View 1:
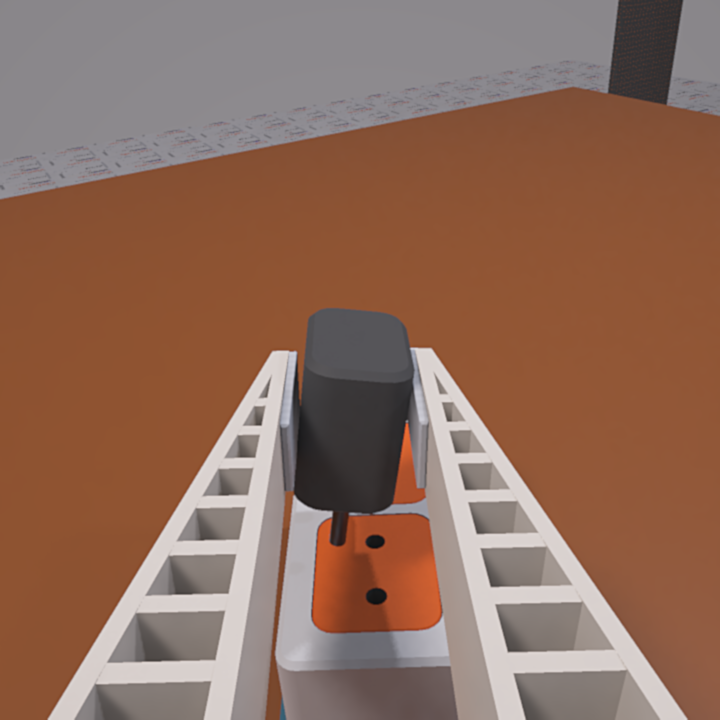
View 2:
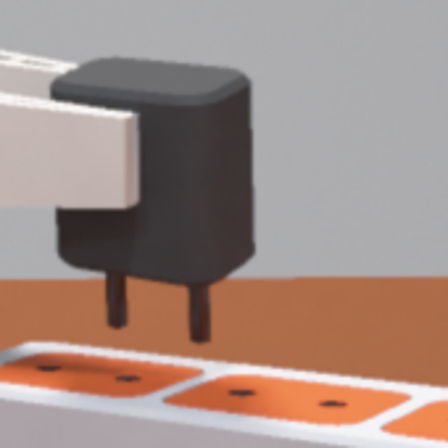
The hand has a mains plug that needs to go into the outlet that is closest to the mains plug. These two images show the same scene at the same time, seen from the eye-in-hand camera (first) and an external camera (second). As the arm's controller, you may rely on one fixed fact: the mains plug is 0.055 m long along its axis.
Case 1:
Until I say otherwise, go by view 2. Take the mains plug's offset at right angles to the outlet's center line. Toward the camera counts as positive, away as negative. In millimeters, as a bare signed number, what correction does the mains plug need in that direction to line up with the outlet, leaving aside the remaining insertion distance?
2.9
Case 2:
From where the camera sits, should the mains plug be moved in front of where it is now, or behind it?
in front
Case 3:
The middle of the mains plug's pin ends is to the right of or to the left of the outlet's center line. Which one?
right
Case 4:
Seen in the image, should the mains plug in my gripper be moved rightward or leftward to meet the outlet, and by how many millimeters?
Leftward, 14.5 mm
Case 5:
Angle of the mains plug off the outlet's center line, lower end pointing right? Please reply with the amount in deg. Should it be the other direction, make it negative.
1
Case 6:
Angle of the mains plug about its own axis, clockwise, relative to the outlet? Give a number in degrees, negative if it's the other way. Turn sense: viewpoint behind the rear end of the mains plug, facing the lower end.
-1
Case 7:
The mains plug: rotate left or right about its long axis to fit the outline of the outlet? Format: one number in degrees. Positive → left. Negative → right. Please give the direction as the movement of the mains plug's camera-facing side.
1
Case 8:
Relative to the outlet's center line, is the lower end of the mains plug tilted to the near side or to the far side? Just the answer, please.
far side
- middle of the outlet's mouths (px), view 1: (375, 567)
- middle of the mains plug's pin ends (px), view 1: (337, 519)
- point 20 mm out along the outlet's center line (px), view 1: (372, 511)
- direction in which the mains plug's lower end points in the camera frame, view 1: [-0.11, 0.89, 0.44]
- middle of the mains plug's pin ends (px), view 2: (158, 333)
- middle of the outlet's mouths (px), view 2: (88, 373)
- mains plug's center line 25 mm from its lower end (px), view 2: (154, 218)
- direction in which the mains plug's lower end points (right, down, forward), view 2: [0.08, 0.97, 0.25]
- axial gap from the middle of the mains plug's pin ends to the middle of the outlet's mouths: 7.6 mm
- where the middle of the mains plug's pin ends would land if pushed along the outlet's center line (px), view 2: (159, 370)
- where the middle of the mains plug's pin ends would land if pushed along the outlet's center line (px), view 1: (339, 539)
